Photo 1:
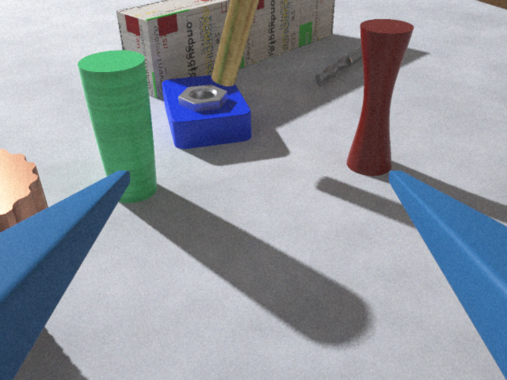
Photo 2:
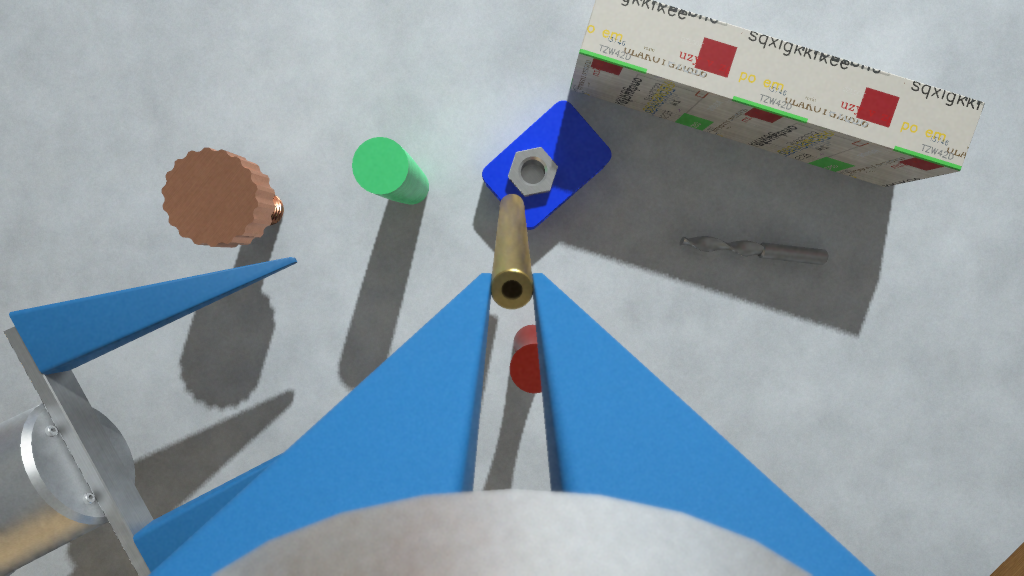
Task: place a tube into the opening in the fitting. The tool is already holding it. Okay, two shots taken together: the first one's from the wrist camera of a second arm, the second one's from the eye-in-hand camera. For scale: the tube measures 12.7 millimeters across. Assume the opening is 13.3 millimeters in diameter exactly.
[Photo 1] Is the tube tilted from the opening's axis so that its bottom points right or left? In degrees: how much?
left, 16°
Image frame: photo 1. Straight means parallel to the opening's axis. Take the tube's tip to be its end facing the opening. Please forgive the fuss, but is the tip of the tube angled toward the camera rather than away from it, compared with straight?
No
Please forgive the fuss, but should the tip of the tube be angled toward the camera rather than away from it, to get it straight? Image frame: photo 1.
Yes
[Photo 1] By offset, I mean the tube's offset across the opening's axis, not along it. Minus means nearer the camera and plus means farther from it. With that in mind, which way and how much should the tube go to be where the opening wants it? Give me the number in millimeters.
+20.4 mm
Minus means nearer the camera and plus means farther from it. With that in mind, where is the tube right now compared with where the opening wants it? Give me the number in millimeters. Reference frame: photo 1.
-20.4 mm
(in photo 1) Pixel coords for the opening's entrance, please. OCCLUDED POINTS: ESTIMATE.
[202, 93]
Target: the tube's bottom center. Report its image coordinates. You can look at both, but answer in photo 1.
[223, 79]
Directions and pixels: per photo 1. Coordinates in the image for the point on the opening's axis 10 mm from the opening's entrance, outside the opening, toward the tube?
[201, 76]
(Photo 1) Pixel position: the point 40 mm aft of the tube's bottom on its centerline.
[243, 5]
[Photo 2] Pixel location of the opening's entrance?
[532, 171]
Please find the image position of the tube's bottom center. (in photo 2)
[511, 206]
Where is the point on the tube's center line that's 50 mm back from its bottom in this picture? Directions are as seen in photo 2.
[511, 230]
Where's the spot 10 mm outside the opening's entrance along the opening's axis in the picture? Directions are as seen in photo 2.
[533, 167]
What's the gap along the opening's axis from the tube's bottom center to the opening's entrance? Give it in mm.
15.6 mm
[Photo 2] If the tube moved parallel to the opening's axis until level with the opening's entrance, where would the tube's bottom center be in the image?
[512, 209]
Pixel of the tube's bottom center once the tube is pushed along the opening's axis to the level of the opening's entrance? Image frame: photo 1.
[224, 107]
